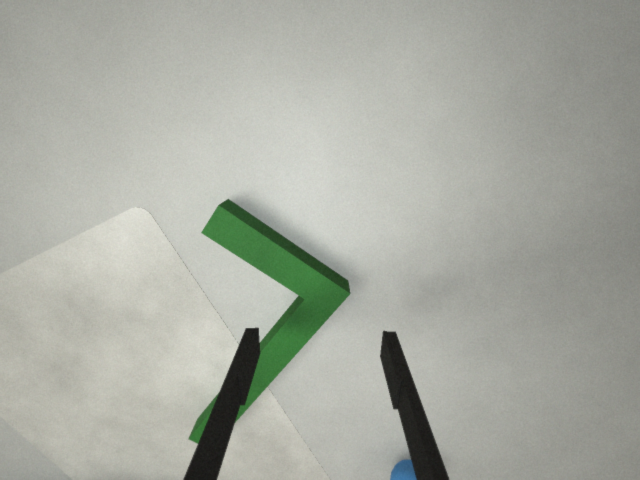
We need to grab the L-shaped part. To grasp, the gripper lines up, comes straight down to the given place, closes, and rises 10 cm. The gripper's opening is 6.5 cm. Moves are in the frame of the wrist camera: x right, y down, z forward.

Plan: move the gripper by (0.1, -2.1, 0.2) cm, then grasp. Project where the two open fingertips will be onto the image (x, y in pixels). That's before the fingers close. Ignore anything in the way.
(262, 300) and (382, 303)

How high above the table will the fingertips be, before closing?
2.6 cm

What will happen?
The fingers miss it, and close on air.
